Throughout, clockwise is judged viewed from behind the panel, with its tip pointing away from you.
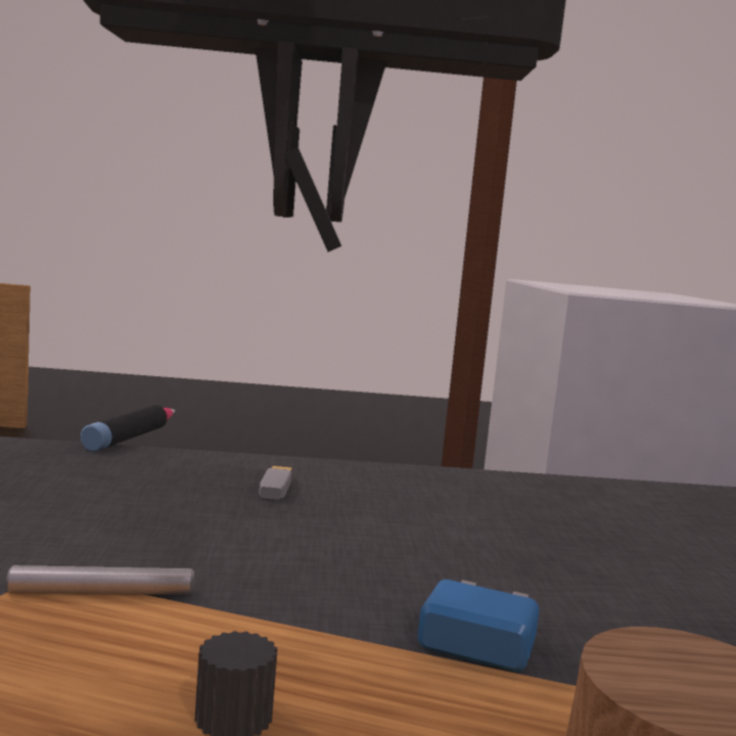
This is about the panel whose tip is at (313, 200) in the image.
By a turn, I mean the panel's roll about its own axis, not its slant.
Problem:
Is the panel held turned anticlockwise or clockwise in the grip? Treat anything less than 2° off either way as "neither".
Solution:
Clockwise

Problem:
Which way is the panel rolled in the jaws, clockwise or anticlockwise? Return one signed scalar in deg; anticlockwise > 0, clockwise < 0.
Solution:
-29

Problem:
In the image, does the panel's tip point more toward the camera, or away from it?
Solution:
Toward
